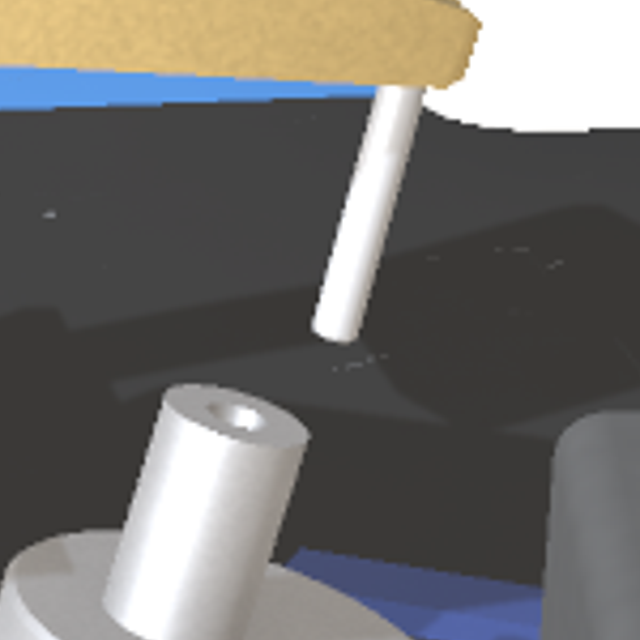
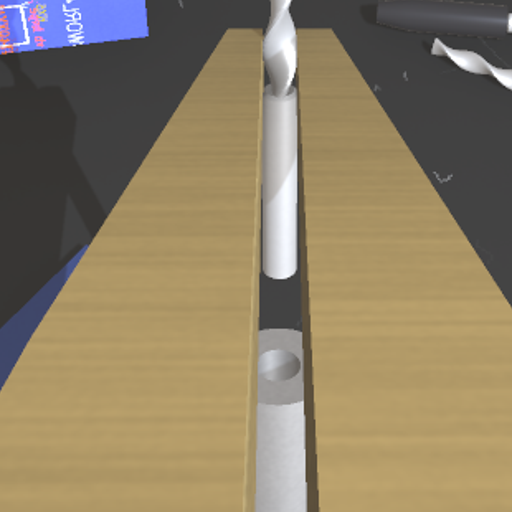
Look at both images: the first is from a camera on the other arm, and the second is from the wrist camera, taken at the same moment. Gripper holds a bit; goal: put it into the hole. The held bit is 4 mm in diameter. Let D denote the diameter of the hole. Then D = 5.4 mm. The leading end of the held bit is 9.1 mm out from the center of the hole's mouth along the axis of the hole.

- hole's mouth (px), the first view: [237, 415]
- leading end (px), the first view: [333, 335]
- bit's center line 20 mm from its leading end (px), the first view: [393, 121]
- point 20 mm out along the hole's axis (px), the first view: [302, 206]
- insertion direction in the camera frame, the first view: [-0.25, 0.90, 0.35]
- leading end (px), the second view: [279, 270]
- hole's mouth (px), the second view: [278, 365]
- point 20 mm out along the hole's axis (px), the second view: [277, 225]
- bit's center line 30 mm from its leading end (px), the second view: [279, 52]
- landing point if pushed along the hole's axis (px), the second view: [279, 330]
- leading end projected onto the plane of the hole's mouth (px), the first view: [303, 429]
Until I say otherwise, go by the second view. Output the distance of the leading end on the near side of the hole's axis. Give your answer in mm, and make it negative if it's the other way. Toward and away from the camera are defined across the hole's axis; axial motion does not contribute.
-6.2
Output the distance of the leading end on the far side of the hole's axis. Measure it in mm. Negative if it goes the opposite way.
6.2
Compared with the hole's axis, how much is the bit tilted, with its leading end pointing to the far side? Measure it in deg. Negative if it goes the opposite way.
2
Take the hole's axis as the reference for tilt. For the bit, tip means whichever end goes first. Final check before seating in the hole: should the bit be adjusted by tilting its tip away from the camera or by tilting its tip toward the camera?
It should be adjusted by tilting its tip 2° toward the camera.
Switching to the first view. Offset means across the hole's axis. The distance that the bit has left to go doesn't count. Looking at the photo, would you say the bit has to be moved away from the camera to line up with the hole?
No
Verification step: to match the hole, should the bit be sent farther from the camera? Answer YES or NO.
NO
